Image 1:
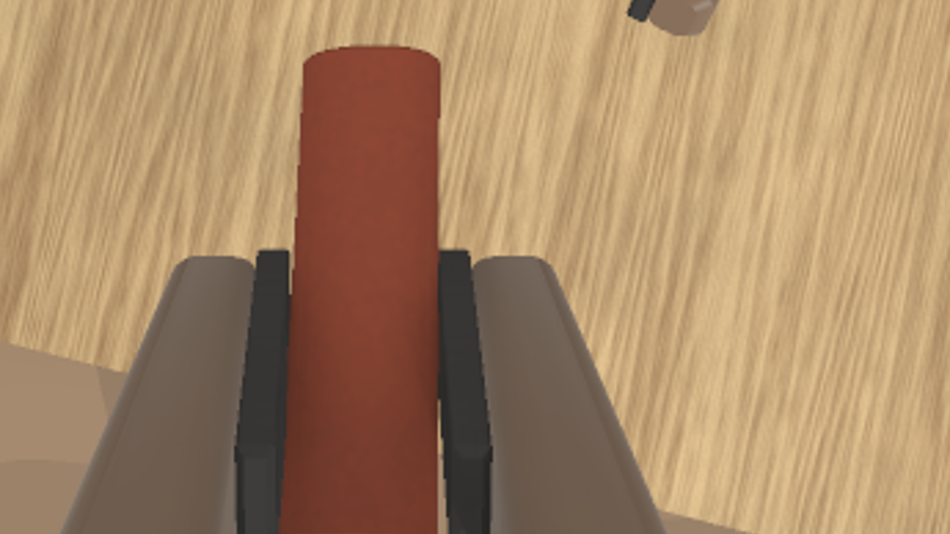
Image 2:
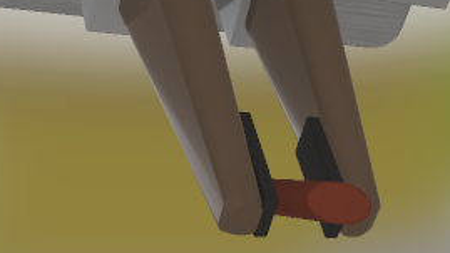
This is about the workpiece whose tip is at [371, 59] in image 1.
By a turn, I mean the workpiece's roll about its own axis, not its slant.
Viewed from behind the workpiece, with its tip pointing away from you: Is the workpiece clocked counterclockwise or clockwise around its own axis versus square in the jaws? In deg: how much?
9 deg counterclockwise
